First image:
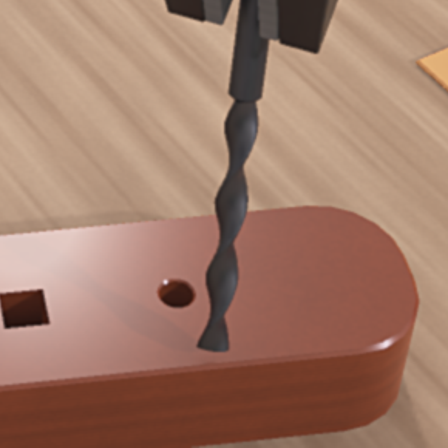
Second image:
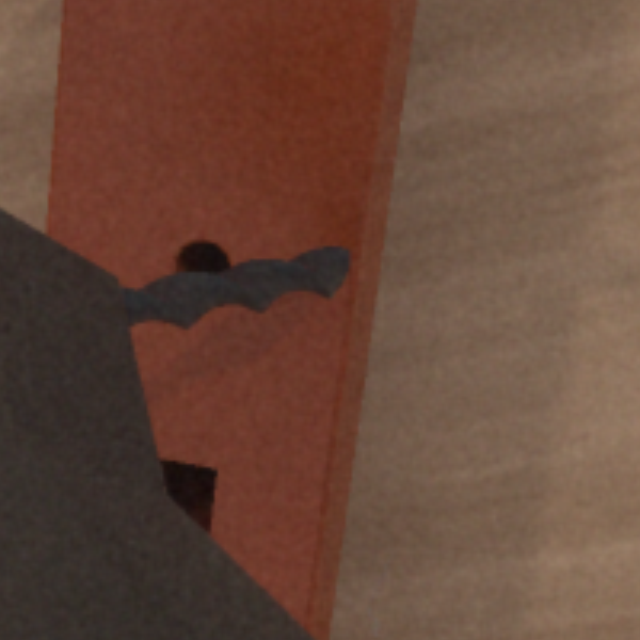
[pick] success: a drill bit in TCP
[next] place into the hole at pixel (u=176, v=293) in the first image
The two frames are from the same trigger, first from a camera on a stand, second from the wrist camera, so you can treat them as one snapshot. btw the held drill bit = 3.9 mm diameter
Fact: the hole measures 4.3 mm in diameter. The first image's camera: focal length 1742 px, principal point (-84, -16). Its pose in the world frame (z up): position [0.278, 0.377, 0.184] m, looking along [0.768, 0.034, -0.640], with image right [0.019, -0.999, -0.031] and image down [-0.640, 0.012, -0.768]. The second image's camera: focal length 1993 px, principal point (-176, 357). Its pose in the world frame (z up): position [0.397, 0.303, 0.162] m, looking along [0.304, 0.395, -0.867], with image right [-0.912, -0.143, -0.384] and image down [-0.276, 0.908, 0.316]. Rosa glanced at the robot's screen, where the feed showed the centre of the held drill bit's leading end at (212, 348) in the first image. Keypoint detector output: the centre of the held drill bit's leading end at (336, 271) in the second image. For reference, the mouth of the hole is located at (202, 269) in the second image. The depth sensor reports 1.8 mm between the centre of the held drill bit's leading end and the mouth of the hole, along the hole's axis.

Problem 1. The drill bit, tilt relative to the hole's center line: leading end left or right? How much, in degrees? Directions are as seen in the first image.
left, 1°

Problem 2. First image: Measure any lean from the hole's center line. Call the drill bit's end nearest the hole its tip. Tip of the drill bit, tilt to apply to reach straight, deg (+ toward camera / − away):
-21°

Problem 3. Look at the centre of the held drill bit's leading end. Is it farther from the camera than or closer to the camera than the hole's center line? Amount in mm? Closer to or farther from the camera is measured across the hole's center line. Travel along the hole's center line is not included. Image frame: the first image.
closer, 9.2 mm

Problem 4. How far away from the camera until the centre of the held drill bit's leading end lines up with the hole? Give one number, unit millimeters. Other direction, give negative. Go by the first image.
+9.2
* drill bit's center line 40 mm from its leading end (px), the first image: (253, 32)
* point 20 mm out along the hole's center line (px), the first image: (187, 180)
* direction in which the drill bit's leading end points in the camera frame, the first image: [-0.06, 0.94, 0.33]
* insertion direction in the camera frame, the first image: [0.03, 0.77, 0.64]
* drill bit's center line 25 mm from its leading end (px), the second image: (150, 307)
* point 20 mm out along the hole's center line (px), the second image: (137, 350)
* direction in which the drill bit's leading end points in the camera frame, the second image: [0.67, -0.13, 0.73]
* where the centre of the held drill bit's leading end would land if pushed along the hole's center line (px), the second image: (340, 264)
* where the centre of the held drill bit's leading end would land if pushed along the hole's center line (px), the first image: (211, 357)
